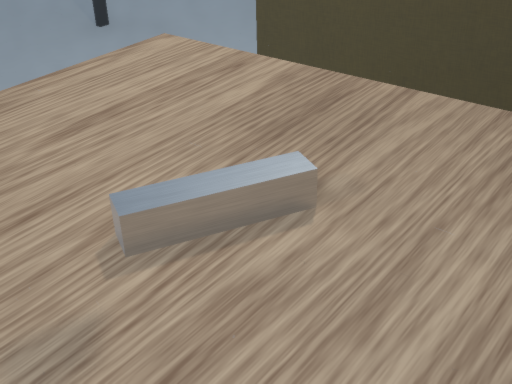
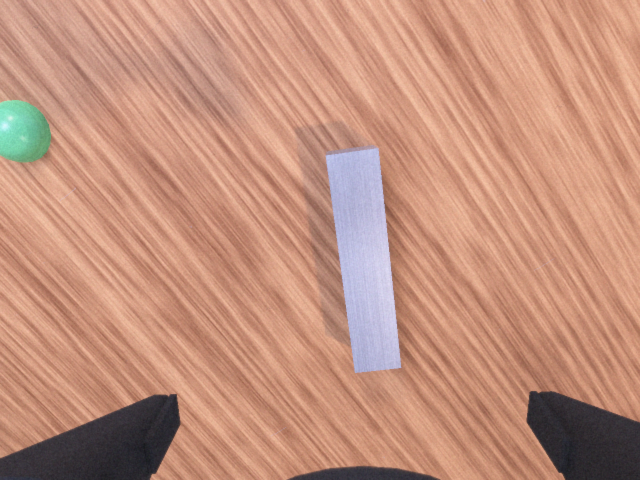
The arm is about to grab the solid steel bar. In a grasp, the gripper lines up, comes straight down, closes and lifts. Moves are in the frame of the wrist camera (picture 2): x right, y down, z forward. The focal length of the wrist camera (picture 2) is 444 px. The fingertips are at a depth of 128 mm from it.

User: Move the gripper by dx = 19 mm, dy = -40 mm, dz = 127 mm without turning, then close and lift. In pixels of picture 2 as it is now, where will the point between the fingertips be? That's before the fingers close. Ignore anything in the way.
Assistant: (369, 254)

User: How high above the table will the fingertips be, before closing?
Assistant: 40 mm

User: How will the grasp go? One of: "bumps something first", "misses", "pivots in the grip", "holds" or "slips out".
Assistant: misses

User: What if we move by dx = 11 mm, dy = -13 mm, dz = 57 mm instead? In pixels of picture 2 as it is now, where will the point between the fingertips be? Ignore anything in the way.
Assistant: (368, 324)

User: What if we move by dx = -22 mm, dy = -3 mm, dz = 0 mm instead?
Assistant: (275, 397)

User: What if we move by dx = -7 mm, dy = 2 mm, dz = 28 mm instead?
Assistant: (324, 384)

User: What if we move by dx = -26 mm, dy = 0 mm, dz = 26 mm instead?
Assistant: (270, 379)
